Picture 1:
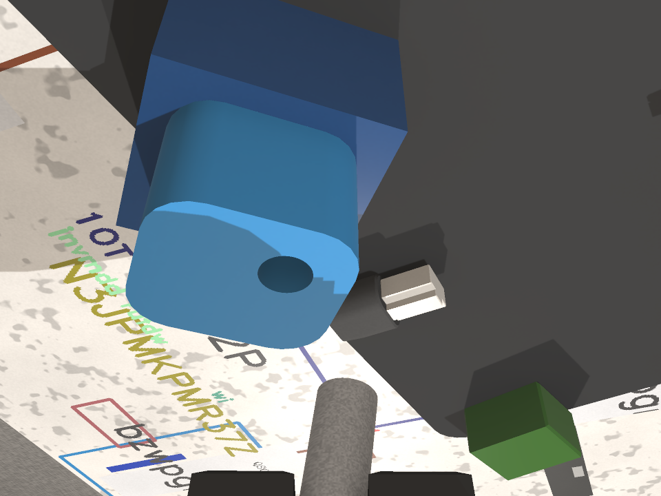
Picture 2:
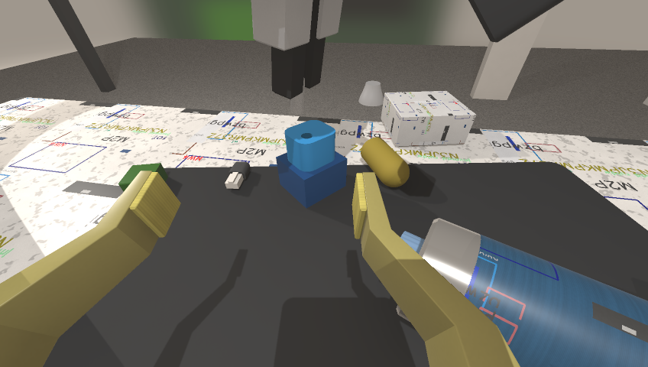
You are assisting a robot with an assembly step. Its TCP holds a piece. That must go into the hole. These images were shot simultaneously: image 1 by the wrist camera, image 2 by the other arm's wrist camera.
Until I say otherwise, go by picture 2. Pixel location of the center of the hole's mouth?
(306, 135)
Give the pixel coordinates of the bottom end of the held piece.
(297, 112)
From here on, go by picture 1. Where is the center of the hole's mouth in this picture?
(285, 275)
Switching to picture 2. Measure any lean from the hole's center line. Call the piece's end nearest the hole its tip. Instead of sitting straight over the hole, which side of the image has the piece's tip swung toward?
Left
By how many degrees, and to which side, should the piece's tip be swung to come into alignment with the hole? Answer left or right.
6.4 degrees, right
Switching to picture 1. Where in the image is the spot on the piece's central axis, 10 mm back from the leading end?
(339, 456)
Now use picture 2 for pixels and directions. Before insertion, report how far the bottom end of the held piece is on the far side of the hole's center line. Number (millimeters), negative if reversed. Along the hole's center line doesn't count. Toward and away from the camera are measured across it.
-8.3
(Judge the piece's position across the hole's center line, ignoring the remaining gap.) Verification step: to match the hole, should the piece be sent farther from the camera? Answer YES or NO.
YES
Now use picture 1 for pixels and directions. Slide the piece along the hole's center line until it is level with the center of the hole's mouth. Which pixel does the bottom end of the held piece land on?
(346, 275)
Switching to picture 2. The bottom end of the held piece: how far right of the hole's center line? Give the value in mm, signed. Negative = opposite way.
-6.1
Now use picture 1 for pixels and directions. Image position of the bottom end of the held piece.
(347, 396)
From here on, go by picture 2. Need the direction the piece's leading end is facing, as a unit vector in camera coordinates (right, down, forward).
[-0.10, 0.81, 0.58]
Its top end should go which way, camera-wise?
Toward the camera.
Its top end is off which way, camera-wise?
Away from the camera.
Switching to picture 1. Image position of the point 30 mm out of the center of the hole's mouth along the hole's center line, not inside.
(274, 434)
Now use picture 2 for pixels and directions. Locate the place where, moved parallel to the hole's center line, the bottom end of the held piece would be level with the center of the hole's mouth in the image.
(299, 141)
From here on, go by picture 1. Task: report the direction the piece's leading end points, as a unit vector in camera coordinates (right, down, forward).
[0.13, -0.68, 0.72]
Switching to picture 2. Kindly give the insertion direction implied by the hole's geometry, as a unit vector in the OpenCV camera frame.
[0.01, 0.77, 0.64]
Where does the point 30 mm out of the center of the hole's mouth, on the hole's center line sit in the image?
(304, 98)
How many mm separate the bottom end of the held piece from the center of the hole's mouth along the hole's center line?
23.8 mm
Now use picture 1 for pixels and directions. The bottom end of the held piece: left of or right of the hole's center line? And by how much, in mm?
10.3 mm right
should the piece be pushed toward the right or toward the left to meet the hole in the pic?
toward the left
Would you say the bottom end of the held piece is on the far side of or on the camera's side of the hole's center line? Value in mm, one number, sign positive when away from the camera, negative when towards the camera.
-0.4
